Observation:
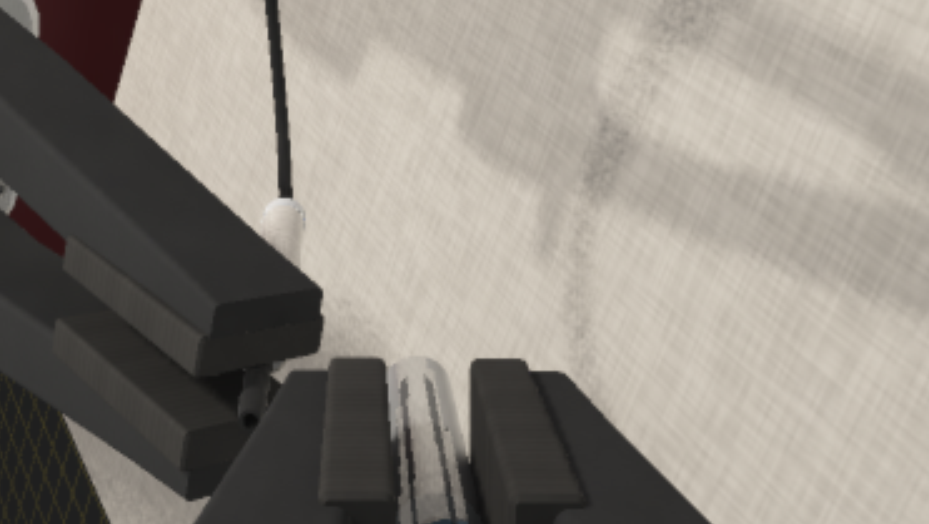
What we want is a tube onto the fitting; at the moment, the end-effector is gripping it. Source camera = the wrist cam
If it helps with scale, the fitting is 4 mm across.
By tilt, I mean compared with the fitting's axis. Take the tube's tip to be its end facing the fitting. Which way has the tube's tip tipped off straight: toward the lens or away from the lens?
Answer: Away from the lens, by 3°.

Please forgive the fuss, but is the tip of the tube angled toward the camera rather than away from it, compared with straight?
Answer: No

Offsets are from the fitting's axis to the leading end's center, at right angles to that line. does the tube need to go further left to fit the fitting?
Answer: yes

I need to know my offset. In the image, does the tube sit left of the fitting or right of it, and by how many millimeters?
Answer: Right of it, 22 mm

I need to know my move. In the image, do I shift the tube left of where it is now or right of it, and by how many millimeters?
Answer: Left of it, 22 mm

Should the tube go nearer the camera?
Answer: No

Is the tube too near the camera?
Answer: Yes

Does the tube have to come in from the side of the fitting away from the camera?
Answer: No
